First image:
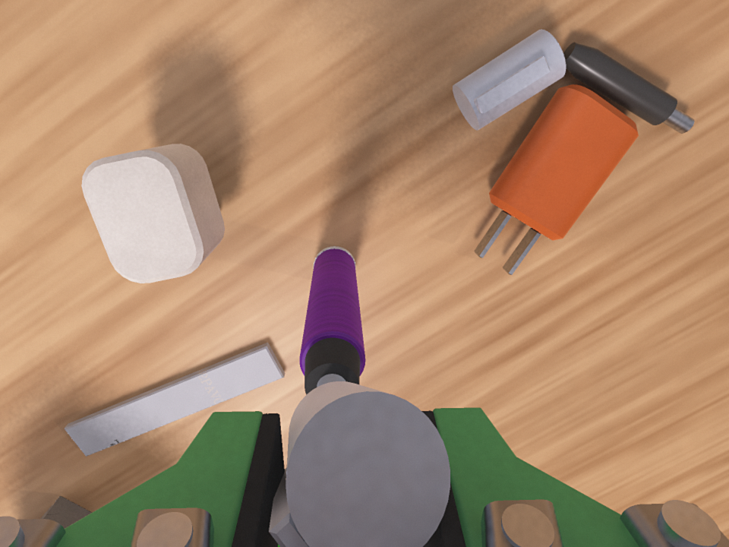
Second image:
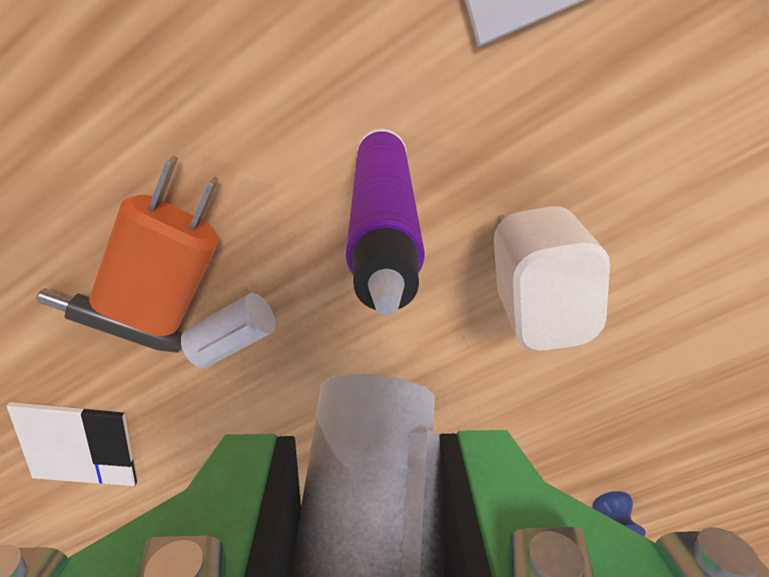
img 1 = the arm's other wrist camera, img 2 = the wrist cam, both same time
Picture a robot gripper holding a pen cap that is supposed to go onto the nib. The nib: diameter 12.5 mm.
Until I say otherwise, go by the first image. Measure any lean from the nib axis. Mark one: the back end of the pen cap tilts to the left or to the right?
right
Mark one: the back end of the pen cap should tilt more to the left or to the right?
left
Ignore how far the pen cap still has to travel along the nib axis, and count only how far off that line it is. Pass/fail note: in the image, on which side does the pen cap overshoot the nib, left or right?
Right
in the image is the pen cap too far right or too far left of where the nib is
too far right
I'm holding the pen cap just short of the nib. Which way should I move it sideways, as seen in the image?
Left.
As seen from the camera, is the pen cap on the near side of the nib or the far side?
near
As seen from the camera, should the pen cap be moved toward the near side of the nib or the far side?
far
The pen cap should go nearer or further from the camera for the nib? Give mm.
Further, 5 mm.
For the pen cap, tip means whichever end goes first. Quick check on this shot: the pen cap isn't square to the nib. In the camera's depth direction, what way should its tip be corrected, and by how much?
Toward the camera, 31°
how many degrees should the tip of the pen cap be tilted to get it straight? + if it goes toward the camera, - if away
+31°
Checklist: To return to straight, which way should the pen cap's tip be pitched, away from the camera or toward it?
The tip should be pitched 31° toward the camera.
